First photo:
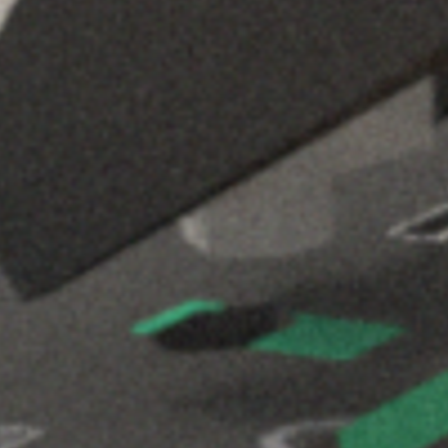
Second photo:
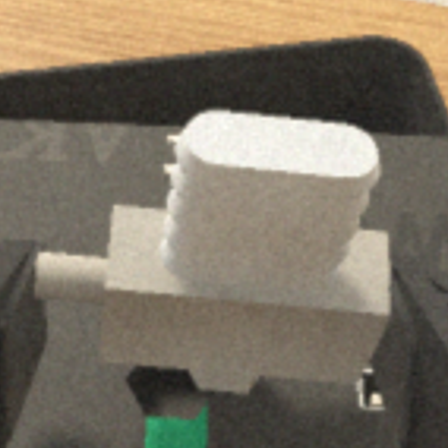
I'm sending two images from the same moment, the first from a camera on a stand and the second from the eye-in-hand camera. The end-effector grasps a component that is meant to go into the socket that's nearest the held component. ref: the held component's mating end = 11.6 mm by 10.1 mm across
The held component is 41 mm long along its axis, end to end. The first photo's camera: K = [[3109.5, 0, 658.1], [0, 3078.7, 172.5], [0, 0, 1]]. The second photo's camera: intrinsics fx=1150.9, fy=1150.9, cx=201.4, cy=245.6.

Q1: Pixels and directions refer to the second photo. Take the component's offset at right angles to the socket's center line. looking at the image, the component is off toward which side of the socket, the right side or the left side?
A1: the right side

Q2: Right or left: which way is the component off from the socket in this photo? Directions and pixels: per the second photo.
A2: It's off to the right.

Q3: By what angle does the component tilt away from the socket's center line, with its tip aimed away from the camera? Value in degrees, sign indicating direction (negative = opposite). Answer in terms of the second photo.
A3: 4

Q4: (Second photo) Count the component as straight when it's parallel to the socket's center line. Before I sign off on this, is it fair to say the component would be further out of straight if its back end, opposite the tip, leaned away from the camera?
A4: No

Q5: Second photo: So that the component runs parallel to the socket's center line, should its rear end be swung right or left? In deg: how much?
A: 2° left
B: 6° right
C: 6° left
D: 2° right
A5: C

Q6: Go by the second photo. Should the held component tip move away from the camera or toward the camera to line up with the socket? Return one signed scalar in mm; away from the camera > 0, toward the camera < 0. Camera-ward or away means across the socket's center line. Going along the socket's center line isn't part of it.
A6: -1

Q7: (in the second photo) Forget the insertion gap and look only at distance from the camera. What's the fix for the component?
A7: Move it toward the camera.
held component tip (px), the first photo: (257, 241)
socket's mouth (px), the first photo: (222, 327)
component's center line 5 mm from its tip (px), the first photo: (256, 177)
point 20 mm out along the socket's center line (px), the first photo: (184, 72)
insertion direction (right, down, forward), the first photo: [0.10, 0.96, 0.27]
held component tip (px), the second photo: (224, 355)
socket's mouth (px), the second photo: (172, 381)
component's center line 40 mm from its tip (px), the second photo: (281, 148)
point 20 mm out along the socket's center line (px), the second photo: (172, 286)
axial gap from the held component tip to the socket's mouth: 5 mm
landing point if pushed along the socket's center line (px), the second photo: (223, 376)
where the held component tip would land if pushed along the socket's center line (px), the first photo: (266, 301)
